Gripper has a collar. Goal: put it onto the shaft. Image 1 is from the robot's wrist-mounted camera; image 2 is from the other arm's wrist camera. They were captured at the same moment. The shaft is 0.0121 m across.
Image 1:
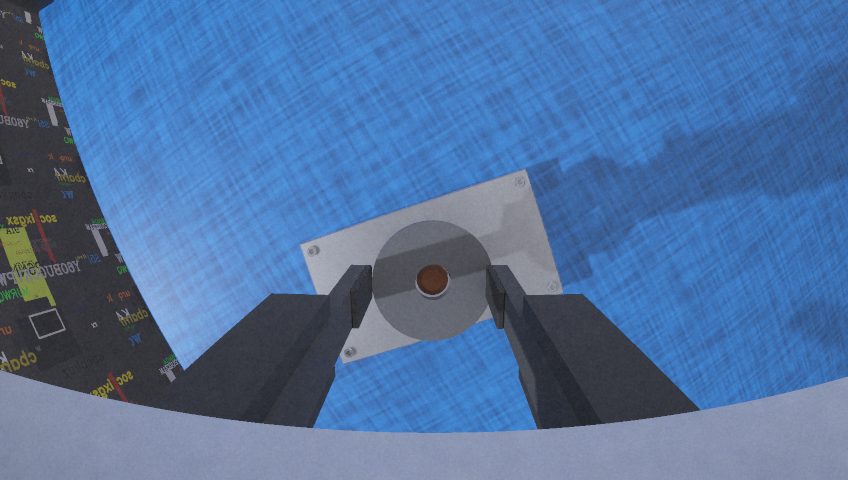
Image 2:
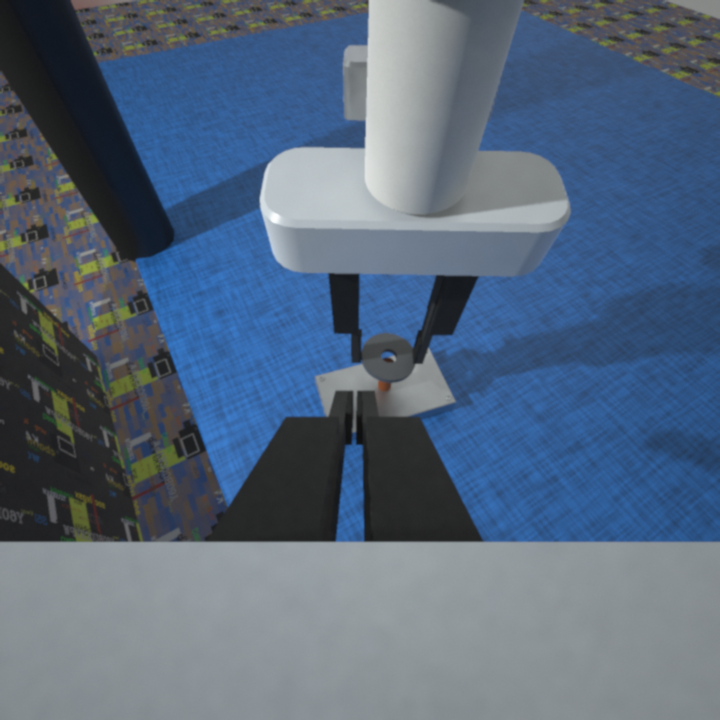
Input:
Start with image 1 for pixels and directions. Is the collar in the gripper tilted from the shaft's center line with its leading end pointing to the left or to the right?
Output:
Left
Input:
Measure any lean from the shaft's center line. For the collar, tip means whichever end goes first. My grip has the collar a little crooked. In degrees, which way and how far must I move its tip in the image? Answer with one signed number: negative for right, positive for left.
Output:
-6°
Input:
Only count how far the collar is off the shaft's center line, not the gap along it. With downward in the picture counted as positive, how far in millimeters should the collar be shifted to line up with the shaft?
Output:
+0.7 mm
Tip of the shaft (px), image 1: (432, 280)
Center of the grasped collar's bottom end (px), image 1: (432, 280)
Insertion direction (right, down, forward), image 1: [0.00, -0.05, 1.00]
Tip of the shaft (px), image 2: (387, 362)
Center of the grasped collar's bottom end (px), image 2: (388, 358)
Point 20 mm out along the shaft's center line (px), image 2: (389, 348)
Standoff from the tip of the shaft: 3.7 mm
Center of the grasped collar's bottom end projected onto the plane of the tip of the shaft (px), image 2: (387, 361)
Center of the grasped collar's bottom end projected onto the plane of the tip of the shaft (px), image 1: (432, 278)
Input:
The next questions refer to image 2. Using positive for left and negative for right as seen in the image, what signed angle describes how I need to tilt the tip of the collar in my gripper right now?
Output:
-7°
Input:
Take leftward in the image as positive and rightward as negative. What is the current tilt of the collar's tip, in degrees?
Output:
7°
